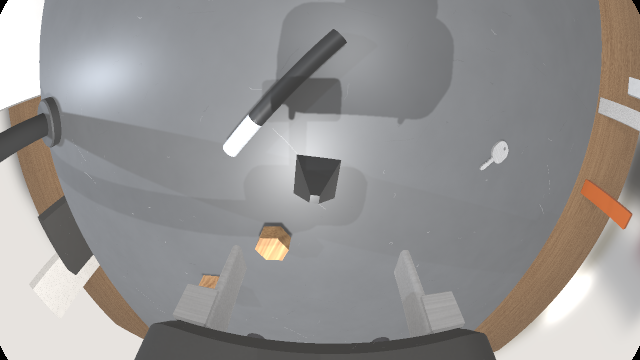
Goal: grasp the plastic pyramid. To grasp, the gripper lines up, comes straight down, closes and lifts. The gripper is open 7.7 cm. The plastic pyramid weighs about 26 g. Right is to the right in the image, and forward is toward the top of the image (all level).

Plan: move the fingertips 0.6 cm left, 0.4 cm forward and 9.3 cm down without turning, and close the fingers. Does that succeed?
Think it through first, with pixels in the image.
Open fingertips: (270, 172) and (361, 174)
Their height above the table: 2.7 cm
Way in: clear.
The fingers overlap it by 0.7 cm from their tips.
They meet a corner or a slope.
That's too steep for friction to hold.
Answer: No
